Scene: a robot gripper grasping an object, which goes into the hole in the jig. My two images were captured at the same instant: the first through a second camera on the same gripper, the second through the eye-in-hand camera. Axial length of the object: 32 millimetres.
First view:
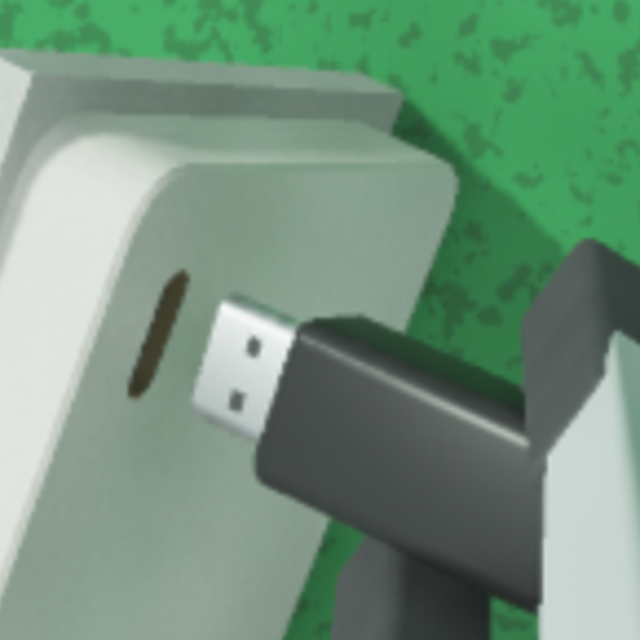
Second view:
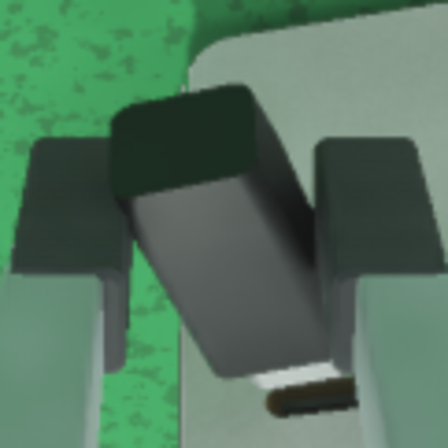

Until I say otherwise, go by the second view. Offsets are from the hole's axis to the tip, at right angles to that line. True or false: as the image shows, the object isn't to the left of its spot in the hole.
False
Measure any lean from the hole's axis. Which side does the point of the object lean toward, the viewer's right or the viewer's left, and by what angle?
The viewer's right, 4.4°
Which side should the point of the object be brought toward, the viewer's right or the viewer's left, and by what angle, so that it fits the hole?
The viewer's left, 4.4°
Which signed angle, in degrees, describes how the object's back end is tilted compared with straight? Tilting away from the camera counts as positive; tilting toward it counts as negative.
-3.2°
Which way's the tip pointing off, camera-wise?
Away from the camera.
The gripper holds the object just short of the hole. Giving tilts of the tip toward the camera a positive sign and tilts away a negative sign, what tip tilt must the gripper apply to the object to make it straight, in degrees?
+3.2°
